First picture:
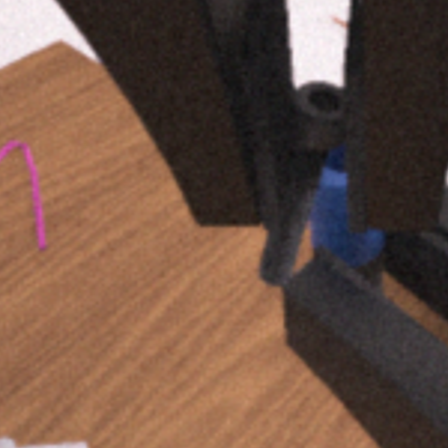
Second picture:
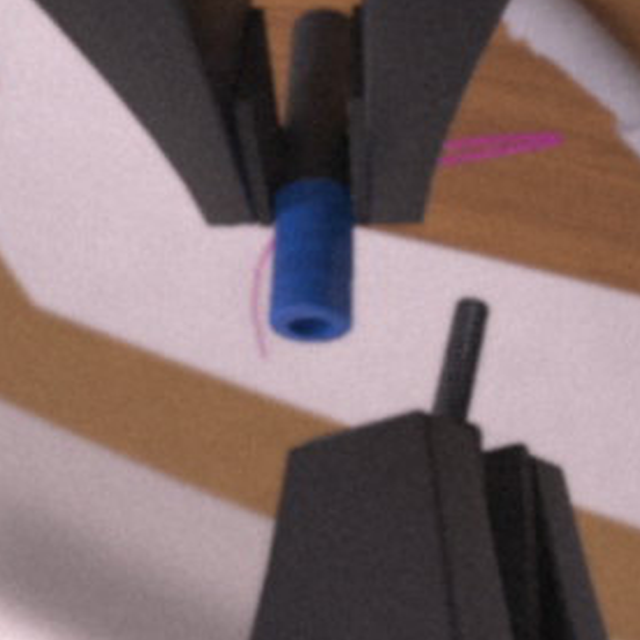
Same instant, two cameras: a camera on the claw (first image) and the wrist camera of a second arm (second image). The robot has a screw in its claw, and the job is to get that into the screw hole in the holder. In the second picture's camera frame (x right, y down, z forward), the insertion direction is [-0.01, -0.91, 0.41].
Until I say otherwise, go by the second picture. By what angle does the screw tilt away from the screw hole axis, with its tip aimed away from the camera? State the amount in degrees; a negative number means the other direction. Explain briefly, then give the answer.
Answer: If it were straight, the screw would be seen about 63° from end-on
It's seen about 55° from end-on
Its rear end leans 63 - 55 = 8° closer to the camera, so its tip points farther from the camera
So: 8

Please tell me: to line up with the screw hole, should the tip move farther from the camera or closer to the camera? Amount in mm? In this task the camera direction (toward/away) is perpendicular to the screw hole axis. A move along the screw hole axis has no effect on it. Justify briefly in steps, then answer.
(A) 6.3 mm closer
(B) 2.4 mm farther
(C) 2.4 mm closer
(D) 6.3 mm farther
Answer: The second picture: tip at [472, 306], screw hole at [310, 327]
The first picture: tip at [274, 274], screw hole at [343, 155]
Let g be the gap along the axis, d the offset away from the second picture's camera, and s the offset to the right in the second picture
s ≈ 18.2 mm
In the second picture it looks -3.0 mm out along the axis: 0.9 g + 0.42 d - 0.05 s = -3.0
In the first picture it looks -8.5 mm across the axis (right is positive): -0.7 d - 0.71 s = -8.5
Solving: g = 0.6 mm, d = -6.3 mm
So: D

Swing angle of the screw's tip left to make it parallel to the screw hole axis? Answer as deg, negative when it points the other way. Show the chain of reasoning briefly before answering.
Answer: Tip at [472, 306]
10 mm back along its center line: [456, 385]
If it were straight, that would be at [477, 392]
The difference has a component of 22.2 px left
At about 9.64 px/mm, that's 22.2 / 9.64 = 2.3 mm
Its rear end leans asin(2.3 / 10) = 13° that way, so its tip points right
So: 13

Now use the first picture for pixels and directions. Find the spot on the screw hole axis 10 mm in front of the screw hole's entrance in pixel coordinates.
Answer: [341, 100]

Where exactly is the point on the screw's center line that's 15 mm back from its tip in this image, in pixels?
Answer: [299, 186]

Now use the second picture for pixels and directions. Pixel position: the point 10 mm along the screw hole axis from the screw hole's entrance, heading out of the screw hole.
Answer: [307, 408]

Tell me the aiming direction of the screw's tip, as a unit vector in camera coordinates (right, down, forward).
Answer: [0.23, -0.83, 0.51]

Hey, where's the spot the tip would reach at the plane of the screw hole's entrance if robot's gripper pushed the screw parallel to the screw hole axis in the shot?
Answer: [472, 301]

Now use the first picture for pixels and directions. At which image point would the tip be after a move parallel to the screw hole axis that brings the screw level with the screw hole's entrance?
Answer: [274, 277]
